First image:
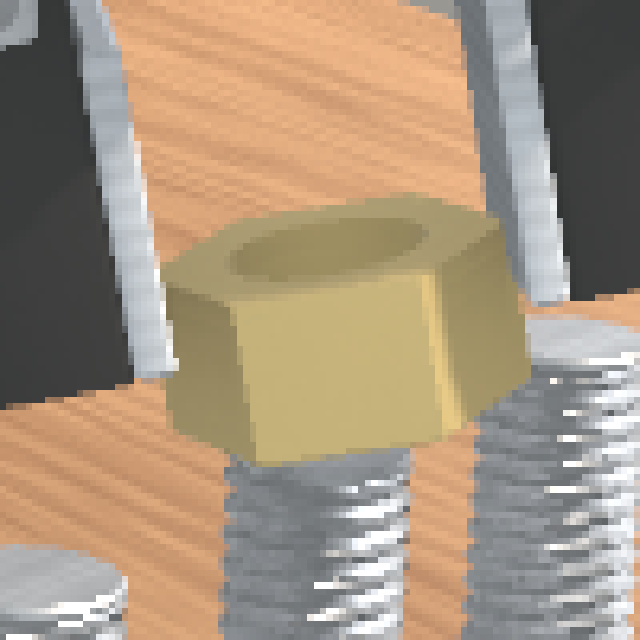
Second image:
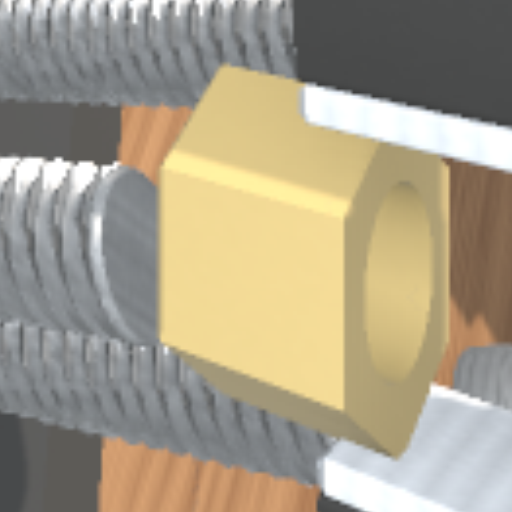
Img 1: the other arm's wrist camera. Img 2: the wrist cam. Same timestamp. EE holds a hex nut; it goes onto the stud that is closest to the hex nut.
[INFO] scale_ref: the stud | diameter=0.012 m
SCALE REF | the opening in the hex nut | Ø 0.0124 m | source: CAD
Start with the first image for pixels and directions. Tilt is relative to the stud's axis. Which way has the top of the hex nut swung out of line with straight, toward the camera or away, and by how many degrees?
Toward the camera, 2°
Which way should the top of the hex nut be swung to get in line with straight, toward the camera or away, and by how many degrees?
Away from the camera, 2°
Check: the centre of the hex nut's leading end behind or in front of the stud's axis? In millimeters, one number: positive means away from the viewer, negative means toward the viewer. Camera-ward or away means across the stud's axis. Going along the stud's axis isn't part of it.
-3.6
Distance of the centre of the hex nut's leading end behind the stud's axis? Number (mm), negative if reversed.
-3.6
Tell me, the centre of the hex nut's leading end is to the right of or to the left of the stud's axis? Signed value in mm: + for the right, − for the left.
1.8
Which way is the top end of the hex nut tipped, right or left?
It's tipped left.
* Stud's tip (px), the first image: [320, 445]
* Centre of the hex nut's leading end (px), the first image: [352, 407]
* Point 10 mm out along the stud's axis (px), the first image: [329, 289]
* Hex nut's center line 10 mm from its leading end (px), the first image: [326, 251]
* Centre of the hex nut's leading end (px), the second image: [218, 226]
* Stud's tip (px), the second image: [143, 255]
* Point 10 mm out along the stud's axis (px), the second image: [307, 278]
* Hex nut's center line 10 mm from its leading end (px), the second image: [396, 280]
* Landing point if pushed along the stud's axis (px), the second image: [162, 219]
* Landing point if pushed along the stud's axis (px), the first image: [348, 464]
